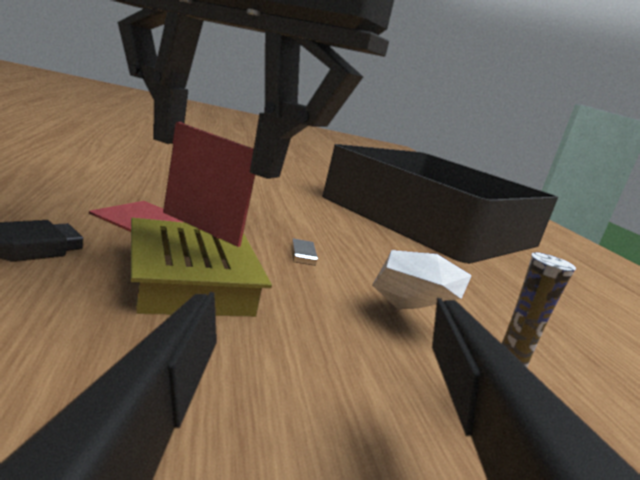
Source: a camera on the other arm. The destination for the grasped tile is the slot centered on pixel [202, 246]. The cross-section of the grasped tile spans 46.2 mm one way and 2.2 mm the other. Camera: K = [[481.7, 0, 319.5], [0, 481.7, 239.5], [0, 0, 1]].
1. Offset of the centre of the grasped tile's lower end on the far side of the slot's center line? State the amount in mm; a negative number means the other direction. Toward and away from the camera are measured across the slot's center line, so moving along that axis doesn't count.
-2.9

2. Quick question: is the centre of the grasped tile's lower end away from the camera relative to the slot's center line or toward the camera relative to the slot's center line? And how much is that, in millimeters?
toward, 2.9 mm

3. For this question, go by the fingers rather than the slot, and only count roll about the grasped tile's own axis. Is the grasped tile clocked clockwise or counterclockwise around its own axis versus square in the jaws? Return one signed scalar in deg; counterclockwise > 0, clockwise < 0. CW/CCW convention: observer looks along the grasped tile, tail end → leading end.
0.0

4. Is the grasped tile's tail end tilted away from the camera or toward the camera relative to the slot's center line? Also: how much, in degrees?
toward, 0.2 degrees

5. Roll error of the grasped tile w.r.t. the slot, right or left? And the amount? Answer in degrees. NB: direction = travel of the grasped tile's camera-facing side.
right, 40.8 degrees

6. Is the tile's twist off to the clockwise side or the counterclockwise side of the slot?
counterclockwise

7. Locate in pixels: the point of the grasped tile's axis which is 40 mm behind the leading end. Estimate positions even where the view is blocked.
(215, 144)

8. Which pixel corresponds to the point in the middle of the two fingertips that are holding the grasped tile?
(213, 157)

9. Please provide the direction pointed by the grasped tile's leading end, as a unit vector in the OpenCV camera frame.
[-0.24, 0.92, 0.32]

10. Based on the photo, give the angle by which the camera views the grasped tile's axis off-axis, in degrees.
69.8 degrees

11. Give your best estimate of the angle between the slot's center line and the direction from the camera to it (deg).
68.0 degrees

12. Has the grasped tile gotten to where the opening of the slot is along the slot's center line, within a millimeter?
no

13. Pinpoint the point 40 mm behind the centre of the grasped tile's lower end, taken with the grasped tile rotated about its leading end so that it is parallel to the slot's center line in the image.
(213, 144)

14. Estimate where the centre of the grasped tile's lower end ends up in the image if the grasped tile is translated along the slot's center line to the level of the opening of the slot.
(197, 248)
